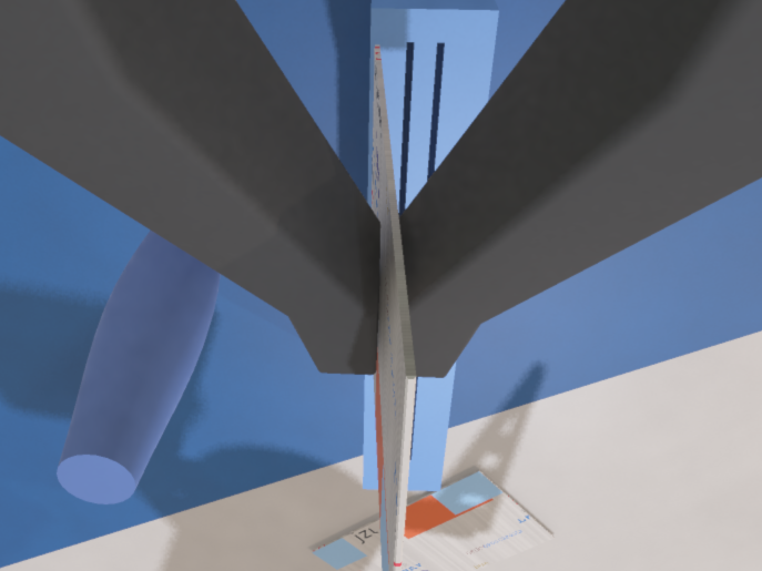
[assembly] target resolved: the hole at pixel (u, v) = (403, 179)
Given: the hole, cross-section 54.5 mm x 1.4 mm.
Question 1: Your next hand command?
Swing the held object's tail end 2 degrees to the left, pivoting on its tip. Move the held object 5.9 mm to the right. Then guide it straight in.
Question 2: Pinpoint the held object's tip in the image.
x=374, y=181
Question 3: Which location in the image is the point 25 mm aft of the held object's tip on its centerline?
x=378, y=250
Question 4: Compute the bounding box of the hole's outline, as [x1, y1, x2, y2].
[395, 47, 414, 284]
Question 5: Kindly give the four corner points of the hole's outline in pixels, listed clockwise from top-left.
x=406, y=47, x=414, y=47, x=401, y=284, x=395, y=284
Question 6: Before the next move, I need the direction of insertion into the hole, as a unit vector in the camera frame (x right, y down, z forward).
[0.03, -0.63, 0.78]
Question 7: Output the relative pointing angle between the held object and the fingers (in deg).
57 degrees
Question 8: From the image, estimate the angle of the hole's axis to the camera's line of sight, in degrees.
28 degrees
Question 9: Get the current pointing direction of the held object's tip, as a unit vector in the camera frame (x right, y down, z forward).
[-0.02, -0.63, 0.78]
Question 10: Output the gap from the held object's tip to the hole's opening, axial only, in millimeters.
1.4 mm
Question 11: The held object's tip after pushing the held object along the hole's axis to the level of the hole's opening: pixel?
x=374, y=178
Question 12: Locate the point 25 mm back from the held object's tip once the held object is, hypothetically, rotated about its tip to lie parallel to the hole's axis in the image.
x=372, y=250
